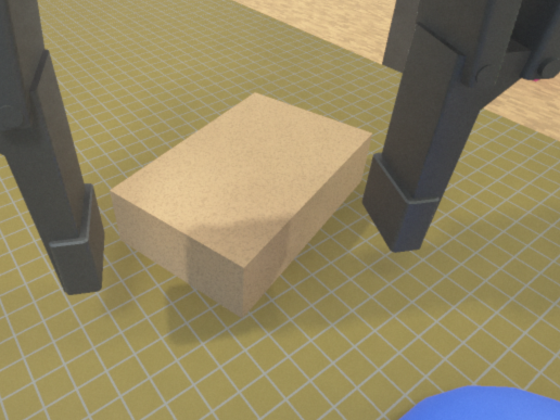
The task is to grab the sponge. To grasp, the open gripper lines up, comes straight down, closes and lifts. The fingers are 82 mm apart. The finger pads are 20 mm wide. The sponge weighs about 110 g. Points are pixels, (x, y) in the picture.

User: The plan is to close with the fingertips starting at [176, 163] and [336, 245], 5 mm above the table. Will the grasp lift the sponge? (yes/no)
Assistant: yes
